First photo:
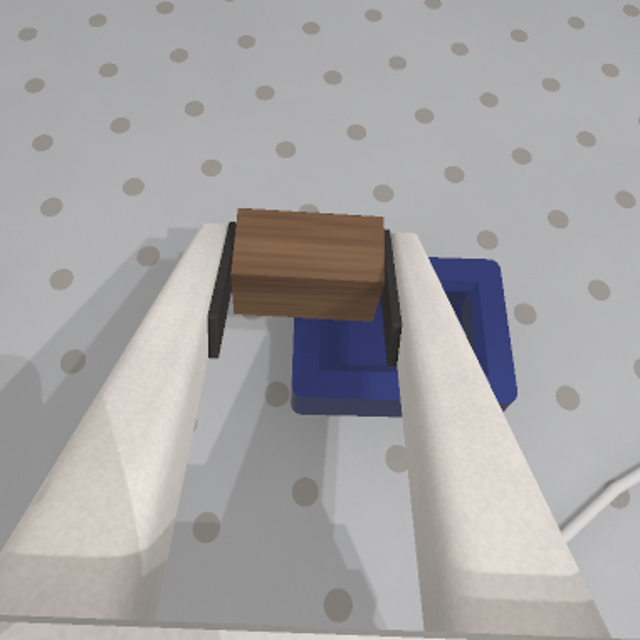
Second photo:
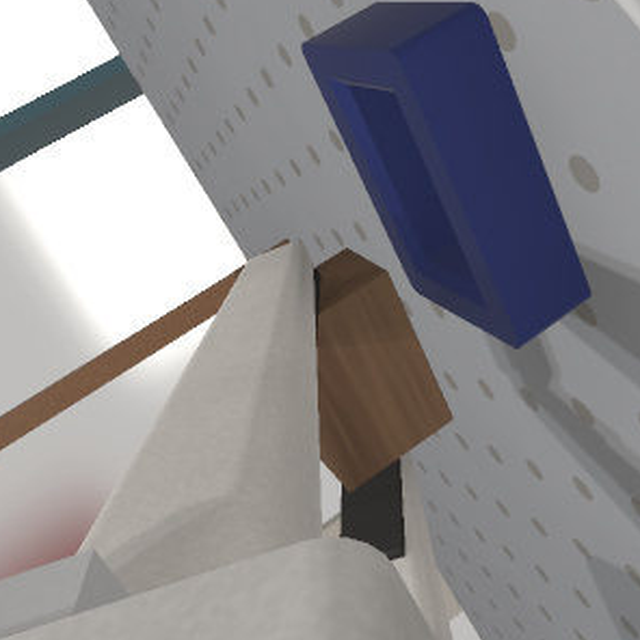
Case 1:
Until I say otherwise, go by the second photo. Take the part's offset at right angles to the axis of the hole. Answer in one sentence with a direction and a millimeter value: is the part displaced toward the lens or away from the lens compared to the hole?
It is displaced 15 mm away from the lens.

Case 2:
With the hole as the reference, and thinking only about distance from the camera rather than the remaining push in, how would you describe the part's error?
Further from the camera than the target

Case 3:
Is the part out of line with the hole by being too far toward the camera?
No

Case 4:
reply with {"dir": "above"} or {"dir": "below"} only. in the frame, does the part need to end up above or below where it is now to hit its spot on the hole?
{"dir": "above"}

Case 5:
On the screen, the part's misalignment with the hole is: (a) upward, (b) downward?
(b) downward
